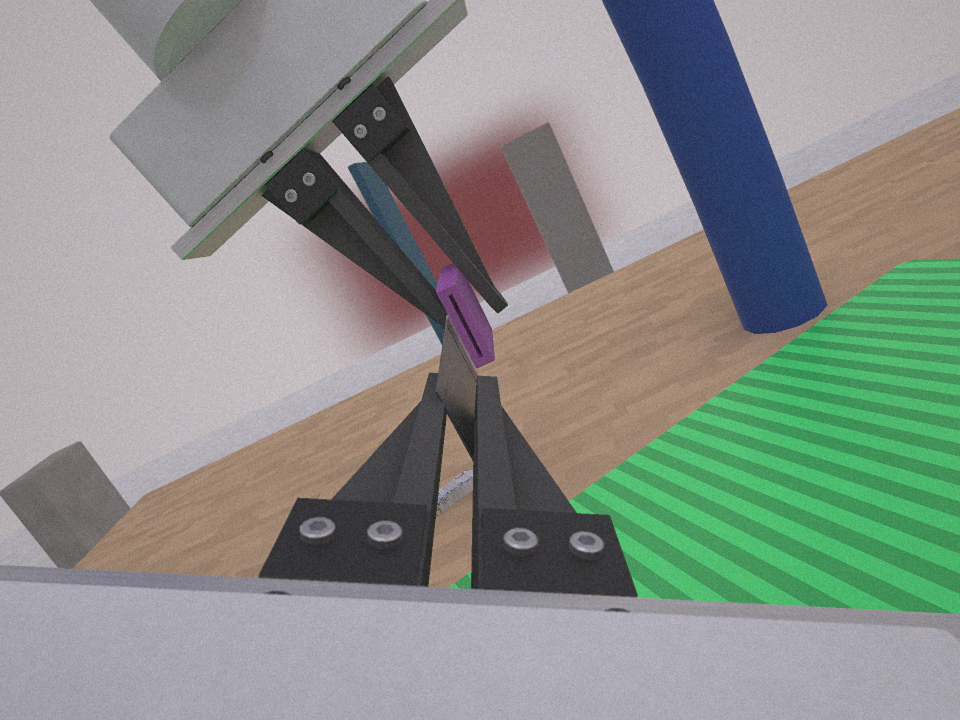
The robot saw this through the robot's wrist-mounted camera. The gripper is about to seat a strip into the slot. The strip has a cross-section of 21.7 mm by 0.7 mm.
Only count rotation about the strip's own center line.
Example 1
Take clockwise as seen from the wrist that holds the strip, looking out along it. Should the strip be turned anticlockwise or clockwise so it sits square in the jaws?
Clockwise

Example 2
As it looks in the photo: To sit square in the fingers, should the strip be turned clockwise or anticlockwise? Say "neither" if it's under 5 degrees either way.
Clockwise

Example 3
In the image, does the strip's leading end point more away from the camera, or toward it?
Away

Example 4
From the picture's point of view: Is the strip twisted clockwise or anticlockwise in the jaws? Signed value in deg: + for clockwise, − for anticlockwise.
-29
